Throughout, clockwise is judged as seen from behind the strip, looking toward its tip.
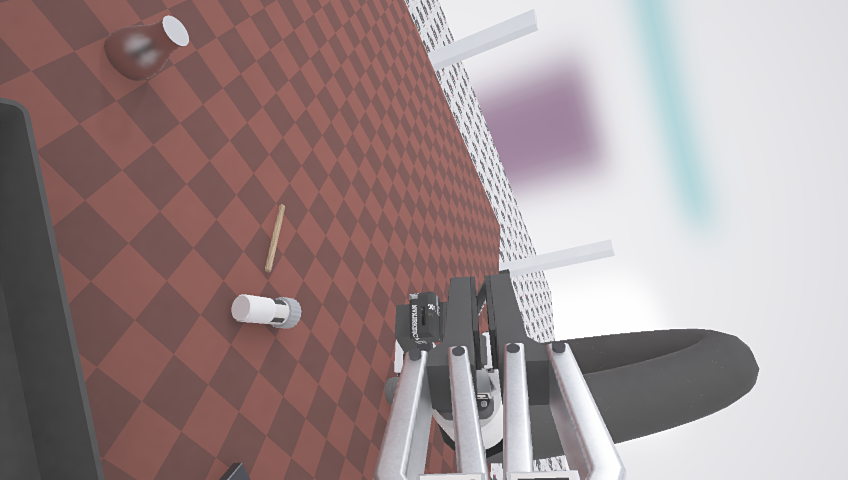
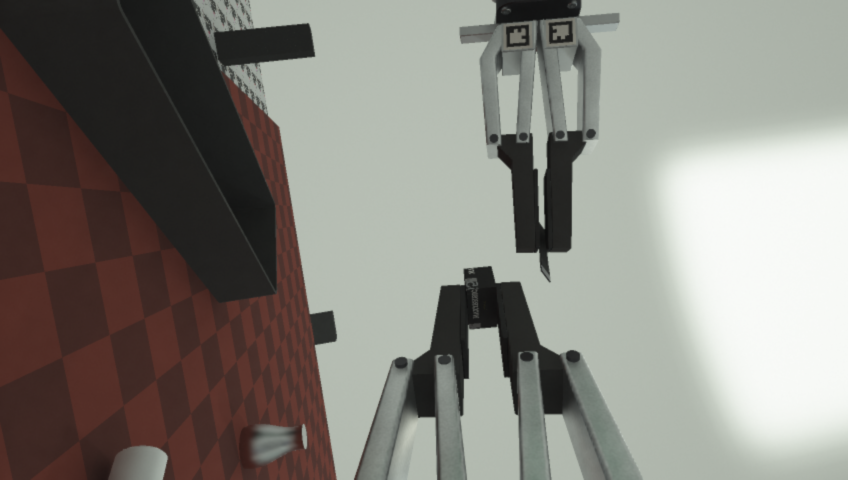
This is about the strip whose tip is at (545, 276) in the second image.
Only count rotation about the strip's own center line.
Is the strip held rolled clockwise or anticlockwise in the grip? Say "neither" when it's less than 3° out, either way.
Clockwise

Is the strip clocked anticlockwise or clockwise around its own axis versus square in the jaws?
Clockwise
